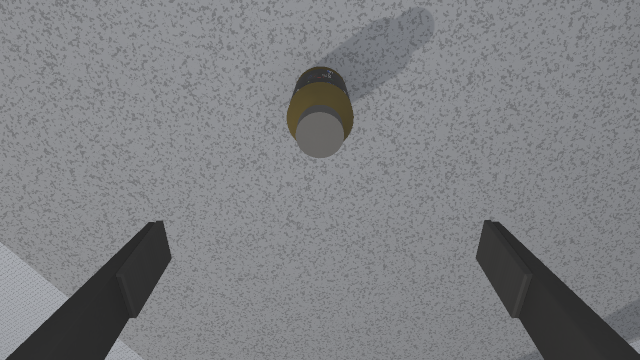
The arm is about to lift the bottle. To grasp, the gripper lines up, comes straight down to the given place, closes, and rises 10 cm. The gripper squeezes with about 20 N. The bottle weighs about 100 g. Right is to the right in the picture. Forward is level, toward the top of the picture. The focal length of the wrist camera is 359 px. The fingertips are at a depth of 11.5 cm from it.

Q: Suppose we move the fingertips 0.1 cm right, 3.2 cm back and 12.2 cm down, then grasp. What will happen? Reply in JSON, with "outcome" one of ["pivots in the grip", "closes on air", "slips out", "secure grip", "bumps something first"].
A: {"outcome": "closes on air"}
